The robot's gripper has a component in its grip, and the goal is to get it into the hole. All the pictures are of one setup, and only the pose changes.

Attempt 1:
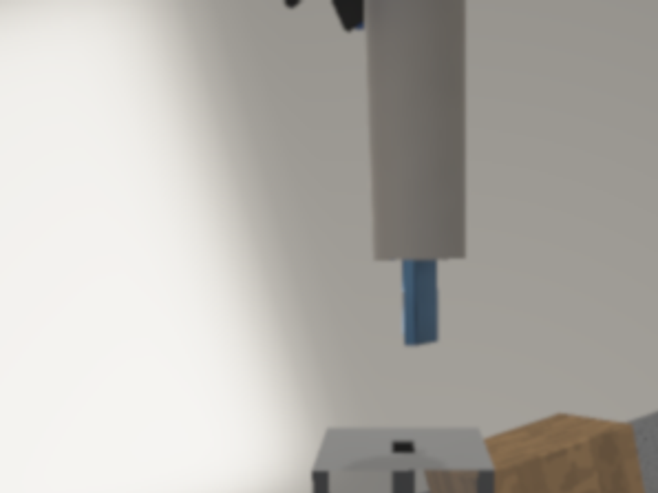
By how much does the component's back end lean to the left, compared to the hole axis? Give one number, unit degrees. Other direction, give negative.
1.0
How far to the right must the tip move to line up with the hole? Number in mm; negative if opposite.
-1.7
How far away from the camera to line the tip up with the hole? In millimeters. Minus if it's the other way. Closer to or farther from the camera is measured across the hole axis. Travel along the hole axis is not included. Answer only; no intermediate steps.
-2.7
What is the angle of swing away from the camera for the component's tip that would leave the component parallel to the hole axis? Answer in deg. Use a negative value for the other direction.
1.8

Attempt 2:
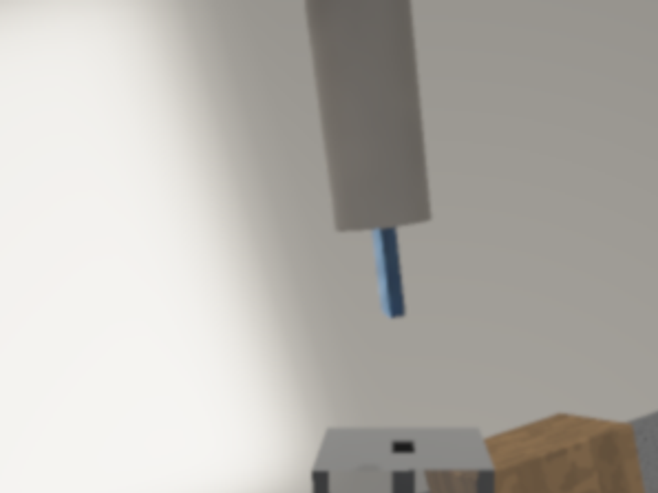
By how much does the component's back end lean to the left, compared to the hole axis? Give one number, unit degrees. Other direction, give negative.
6.2
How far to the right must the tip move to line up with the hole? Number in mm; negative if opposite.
0.7
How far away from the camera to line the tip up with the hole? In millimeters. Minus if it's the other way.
1.4
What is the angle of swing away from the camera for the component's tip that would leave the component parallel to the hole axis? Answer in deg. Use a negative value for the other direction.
-3.3

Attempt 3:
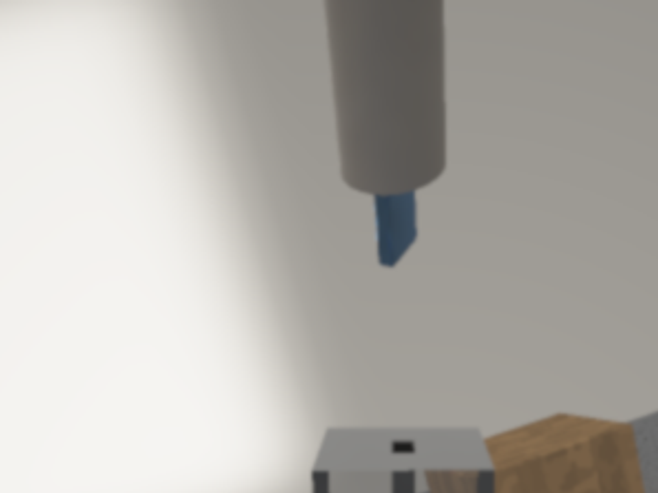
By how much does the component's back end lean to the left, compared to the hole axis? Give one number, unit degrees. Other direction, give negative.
2.4
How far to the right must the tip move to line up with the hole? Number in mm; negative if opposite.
0.3
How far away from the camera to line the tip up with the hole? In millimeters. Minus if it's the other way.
2.3
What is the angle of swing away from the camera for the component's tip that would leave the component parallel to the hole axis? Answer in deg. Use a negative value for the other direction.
-28.4

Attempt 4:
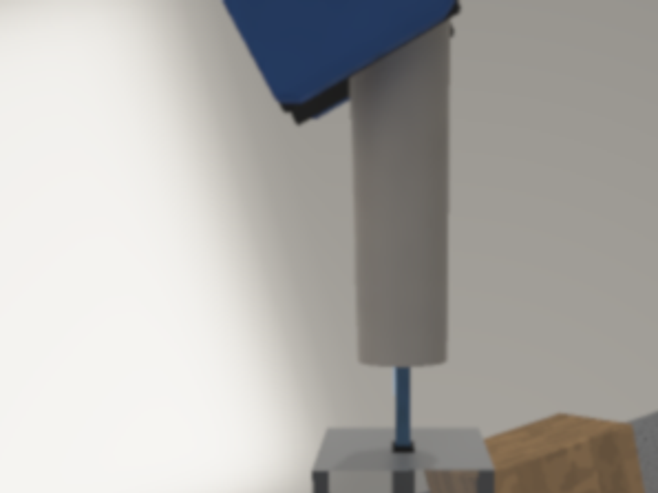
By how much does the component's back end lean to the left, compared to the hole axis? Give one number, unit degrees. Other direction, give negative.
0.0
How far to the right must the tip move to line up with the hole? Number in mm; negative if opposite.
0.0
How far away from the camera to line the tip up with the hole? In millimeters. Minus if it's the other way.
0.0
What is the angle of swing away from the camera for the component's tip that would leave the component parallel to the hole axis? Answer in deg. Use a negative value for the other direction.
0.0

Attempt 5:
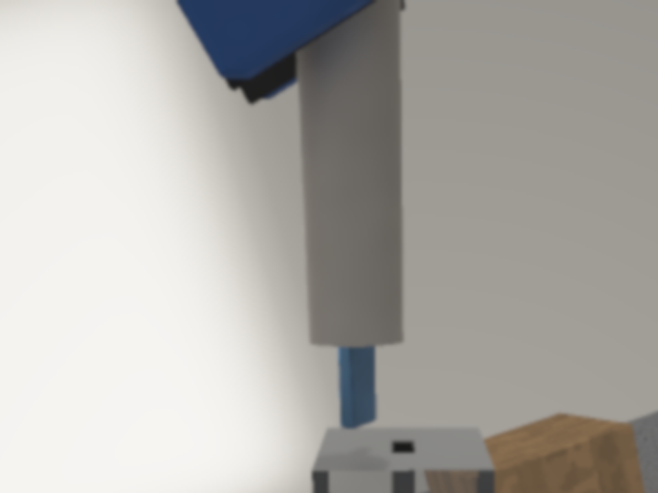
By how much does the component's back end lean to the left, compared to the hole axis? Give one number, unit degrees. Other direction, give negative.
0.0
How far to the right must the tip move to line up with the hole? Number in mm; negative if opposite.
4.0
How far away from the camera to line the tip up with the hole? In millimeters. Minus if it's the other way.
1.0
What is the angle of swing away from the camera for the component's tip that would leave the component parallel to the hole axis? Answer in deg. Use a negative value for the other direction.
1.2

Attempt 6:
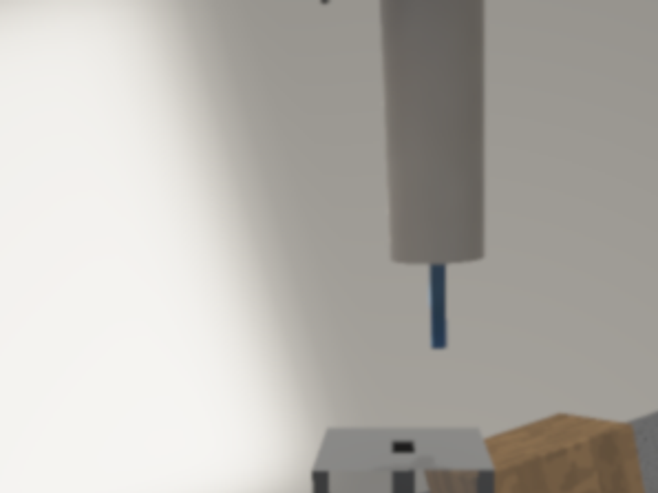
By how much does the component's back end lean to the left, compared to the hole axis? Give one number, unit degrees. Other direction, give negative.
1.6
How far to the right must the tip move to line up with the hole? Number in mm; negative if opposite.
-3.3
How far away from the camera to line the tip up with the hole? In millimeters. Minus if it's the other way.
-0.2
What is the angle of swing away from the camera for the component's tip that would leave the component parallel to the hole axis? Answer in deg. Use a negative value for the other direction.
-4.3
